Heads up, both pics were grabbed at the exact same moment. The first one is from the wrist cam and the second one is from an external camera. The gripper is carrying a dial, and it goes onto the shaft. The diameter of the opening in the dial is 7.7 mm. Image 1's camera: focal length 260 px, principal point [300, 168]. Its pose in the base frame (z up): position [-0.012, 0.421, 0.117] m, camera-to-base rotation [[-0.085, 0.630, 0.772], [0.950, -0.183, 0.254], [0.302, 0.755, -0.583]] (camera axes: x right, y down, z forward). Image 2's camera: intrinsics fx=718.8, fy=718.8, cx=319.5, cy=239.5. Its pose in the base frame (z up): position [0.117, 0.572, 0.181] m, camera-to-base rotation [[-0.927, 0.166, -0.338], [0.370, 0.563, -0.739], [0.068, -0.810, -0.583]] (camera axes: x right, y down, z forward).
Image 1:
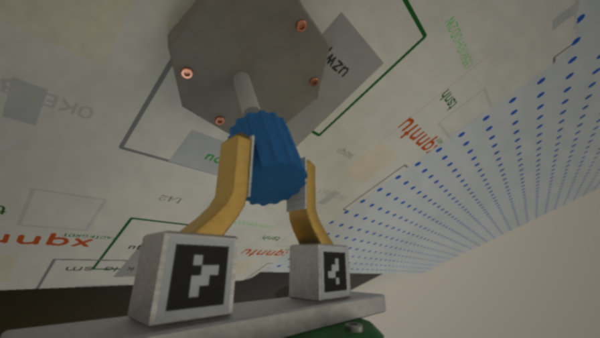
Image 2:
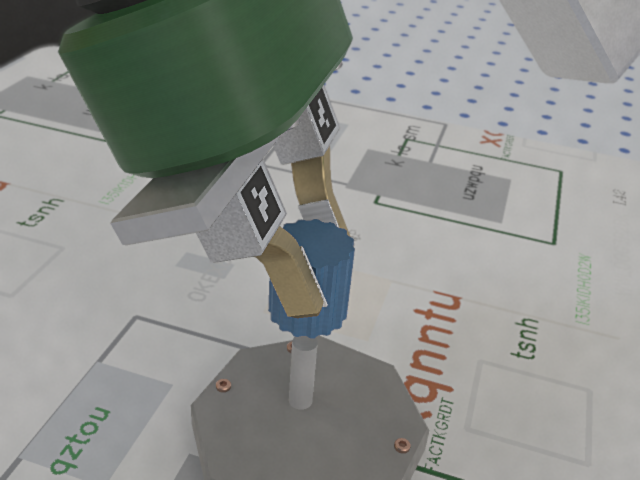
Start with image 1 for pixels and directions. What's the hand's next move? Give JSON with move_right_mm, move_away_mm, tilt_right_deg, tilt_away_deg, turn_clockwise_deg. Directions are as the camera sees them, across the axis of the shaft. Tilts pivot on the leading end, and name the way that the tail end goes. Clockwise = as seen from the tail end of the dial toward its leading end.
{"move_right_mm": -0.1, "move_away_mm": 0.1, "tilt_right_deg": 0, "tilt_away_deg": 0, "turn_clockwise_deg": 0}
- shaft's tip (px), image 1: [252, 114]
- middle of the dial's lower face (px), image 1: [258, 134]
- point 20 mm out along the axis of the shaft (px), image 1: [263, 150]
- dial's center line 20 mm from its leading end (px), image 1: [271, 176]
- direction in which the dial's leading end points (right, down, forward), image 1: [-0.30, -0.75, 0.58]
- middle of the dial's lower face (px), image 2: [307, 311]
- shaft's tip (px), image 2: [305, 342]
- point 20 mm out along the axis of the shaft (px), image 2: [309, 288]
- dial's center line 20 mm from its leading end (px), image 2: [312, 254]
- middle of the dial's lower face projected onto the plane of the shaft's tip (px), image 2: [305, 342]
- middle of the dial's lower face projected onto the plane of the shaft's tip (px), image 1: [252, 114]
